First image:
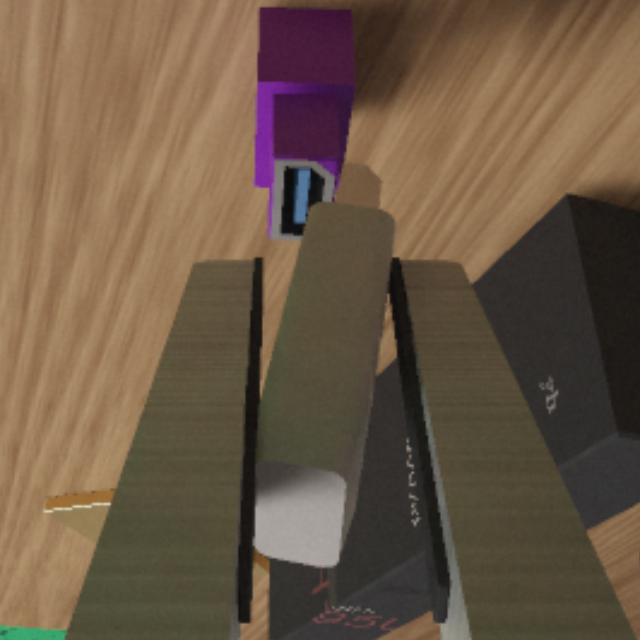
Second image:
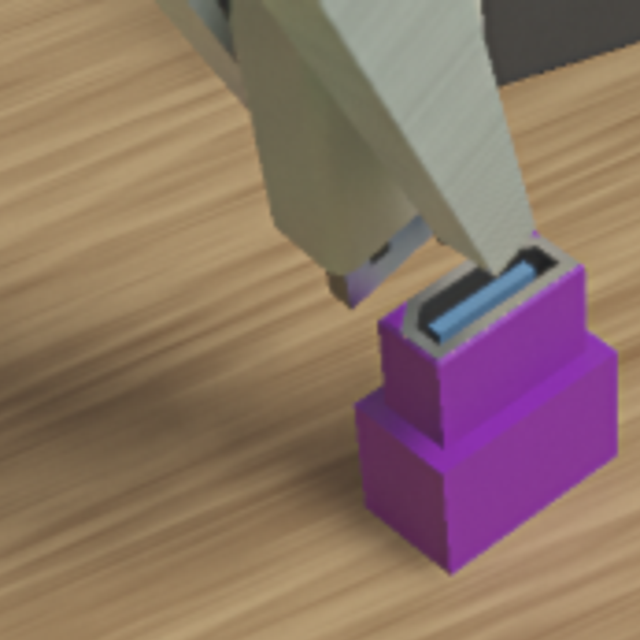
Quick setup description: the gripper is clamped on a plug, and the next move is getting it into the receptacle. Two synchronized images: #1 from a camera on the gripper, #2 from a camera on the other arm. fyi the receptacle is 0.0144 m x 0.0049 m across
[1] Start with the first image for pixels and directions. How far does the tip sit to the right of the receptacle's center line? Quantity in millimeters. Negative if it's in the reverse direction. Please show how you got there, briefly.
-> Tip at [359, 208], receptacle at [302, 202]
Gap along the axis ≈ 3.8 mm
Pushed straight in, it lands at [358, 182]
Its miss has a component of 56.9 px to the right
Scale that way ≈ 8.28 px/mm
Offset = 56.9 / 8.28 = 6.9 mm
=> 6.9
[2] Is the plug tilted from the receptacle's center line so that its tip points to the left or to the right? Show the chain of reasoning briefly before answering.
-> Tip at [359, 208]
30 mm back along its center line: [316, 422]
If it were straight, that would be at [373, 458]
The difference has a component of 55.7 px to the left
At about 10.39 px/mm, that's 55.7 / 10.39 = 5.4 mm
Its rear end leans asin(5.4 / 30) = 10° that way, so its tip points to the right
=> right
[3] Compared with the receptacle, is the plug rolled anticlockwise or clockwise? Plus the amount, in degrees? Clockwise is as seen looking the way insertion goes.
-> 3 degrees anticlockwise
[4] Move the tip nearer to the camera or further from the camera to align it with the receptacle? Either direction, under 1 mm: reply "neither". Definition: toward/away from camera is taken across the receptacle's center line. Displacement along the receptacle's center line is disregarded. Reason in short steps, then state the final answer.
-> The first image: tip at [359, 208], receptacle at [302, 202]
The second image: tip at [390, 243], receptacle at [481, 290]
Let g be the gap along the axis, d the offset away from the first image's camera, and s the offset to the right in the first image
s ≈ 6.9 mm
In the first image it looks 0.8 mm out along the axis: 0.81 g + 0.58 d - 0.02 s = 0.8
In the second image it looks -7.5 mm across the axis (right is positive): 0.69 d - 0.72 s = -7.5
Solving: g = 3.8 mm, d = -3.7 mm
=> further
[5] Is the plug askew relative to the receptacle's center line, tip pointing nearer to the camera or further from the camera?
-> further
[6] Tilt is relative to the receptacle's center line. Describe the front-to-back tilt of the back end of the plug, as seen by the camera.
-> Leaning toward the camera
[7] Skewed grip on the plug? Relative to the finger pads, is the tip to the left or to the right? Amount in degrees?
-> 11 degrees right
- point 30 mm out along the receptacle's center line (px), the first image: [304, 438]
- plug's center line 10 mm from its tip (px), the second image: [380, 172]
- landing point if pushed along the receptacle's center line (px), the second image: [393, 278]
